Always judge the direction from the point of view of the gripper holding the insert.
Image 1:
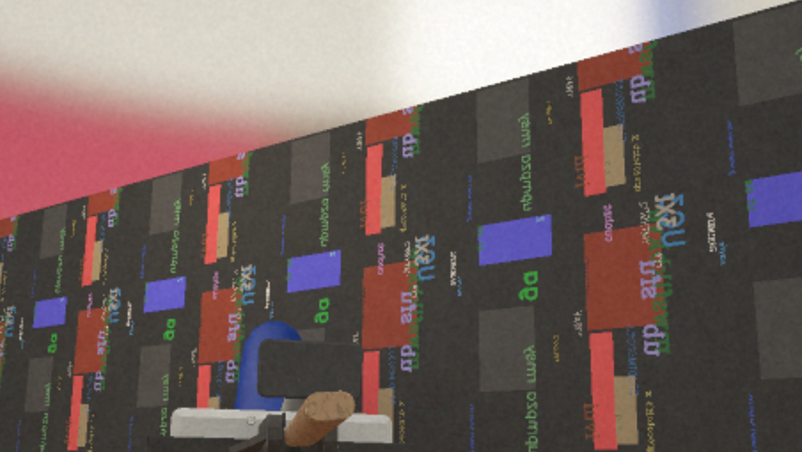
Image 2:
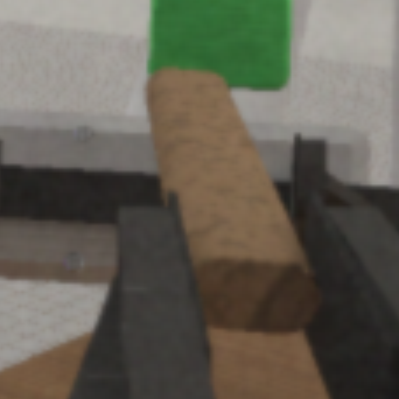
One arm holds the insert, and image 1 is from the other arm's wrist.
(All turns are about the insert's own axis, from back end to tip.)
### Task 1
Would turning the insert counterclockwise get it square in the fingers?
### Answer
yes
